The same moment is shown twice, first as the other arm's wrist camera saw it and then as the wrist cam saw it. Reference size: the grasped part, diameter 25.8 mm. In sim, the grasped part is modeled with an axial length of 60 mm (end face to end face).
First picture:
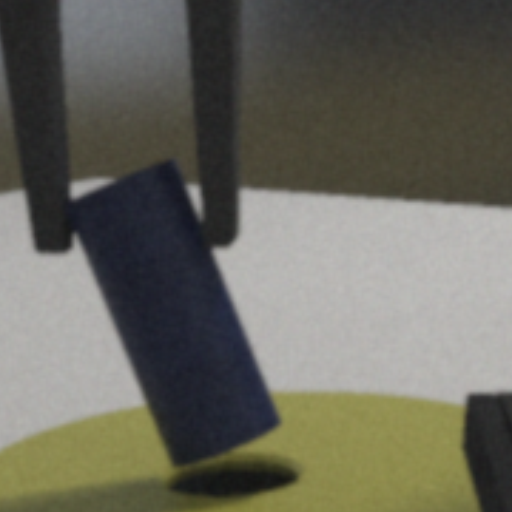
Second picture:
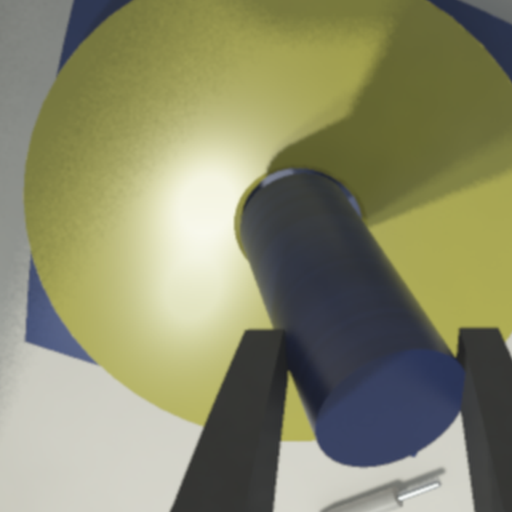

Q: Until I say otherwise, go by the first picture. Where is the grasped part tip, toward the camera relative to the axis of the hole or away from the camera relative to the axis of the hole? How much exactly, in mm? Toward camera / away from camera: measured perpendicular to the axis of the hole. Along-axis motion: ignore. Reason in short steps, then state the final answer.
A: The first picture: tip at [226, 444], hole at [231, 473]
The second picture: tip at [296, 224], hole at [300, 228]
Let g be the gap along the axis, d the offset away from the first picture's camera, and s the offset to the right in the first picture
s ≈ -0.7 mm
In the first picture it looks 6.4 mm out along the axis: 0.95 g + 0.3 d = 6.4
In the second picture it looks -0.6 mm out along the axis: 0.44 g + 0.83 d + 0.33 s = -0.6
Solving: g = 8.3 mm, d = -4.8 mm
Answer: toward, 4.8 mm

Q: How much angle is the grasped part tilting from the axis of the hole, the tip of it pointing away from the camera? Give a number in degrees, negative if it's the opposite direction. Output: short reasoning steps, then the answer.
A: If it were straight, the grasped part would be seen about 74° from end-on
It's seen about 83° from end-on
Its tail end leans 83 - 74 = 9° away from the camera, so its tip points toward the camera
Answer: -9

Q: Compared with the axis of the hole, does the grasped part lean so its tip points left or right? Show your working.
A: Tip at [226, 444]
50 mm back along its center line: [138, 227]
If it were straight, that would be at [213, 212]
The difference has a component of 77.1 px left
At about 4.78 px/mm, that's 77.1 / 4.78 = 16.1 mm
Its tail end leans asin(16.1 / 50) = 19° that way, so its tip points right
Answer: right

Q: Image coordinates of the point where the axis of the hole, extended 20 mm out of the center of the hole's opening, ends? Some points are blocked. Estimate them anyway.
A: [226, 385]

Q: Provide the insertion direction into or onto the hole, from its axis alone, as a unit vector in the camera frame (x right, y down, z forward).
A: [0.05, 0.96, 0.27]

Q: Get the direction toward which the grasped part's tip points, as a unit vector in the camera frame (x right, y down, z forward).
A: [0.38, 0.92, 0.12]

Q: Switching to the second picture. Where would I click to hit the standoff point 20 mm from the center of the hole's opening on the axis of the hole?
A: [291, 268]

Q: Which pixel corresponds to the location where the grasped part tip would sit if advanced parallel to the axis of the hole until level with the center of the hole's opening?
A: [299, 210]

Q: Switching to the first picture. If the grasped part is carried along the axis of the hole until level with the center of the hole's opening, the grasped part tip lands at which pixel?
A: [228, 480]
